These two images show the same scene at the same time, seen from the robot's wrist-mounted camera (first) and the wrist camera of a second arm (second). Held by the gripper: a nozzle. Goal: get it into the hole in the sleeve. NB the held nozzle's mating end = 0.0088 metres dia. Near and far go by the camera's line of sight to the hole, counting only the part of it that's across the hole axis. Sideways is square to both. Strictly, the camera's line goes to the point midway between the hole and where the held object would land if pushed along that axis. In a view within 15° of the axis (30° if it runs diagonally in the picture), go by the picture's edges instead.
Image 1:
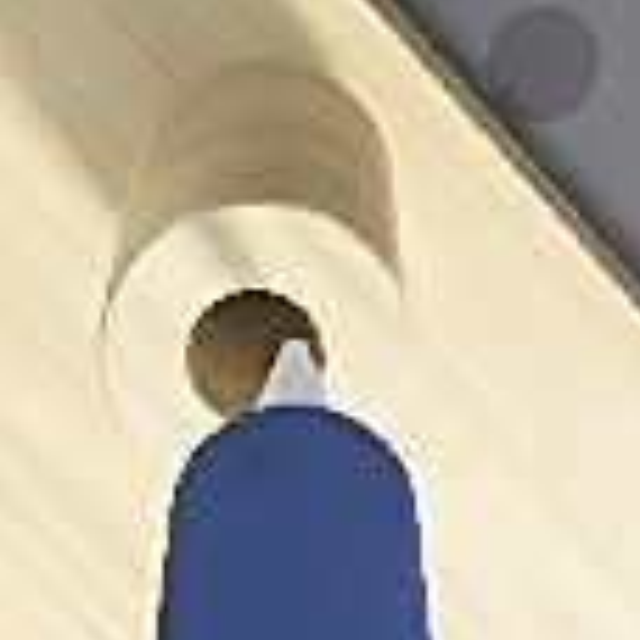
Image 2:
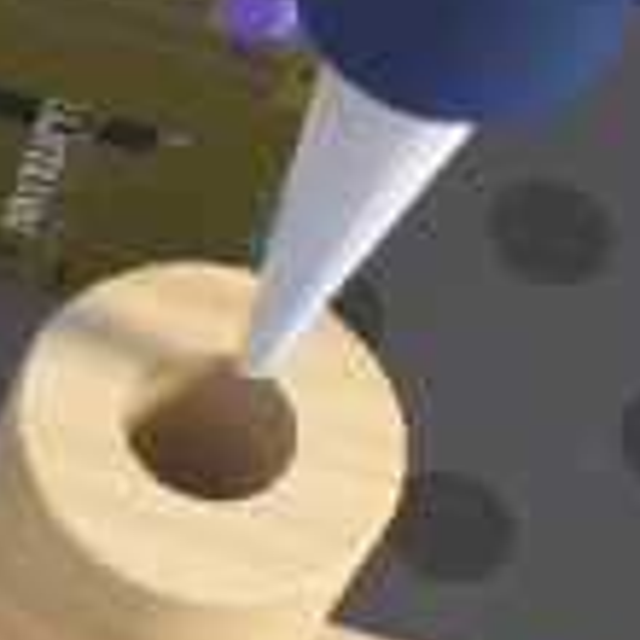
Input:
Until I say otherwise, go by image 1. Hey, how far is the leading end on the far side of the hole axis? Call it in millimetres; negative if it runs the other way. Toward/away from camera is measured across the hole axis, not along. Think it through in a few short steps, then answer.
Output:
Image 1: leading end at (294, 352), hole at (255, 358)
Image 2: leading end at (251, 365), hole at (210, 425)
Let g be the gap along the axis, d the offset away from image 1's camera, and s the offset to the right in image 1
s ≈ 2.6 mm
In image 1 it looks -0.5 mm out along the axis: 0.32 g + 0.95 d - 0.02 s = -0.5
In image 2 it looks 3.7 mm out along the axis: 0.58 g - 0.45 d + 0.67 s = 3.7
Solving: g = 2.4 mm, d = -1.3 mm
So: -1.3
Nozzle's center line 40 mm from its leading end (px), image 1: (293, 599)
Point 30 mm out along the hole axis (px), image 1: (247, 530)
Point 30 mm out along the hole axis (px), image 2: (403, 63)
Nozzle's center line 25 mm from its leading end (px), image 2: (415, 60)
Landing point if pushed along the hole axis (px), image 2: (238, 389)
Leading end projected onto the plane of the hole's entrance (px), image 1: (294, 341)
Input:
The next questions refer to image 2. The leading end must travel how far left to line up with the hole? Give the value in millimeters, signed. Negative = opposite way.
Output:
0.4
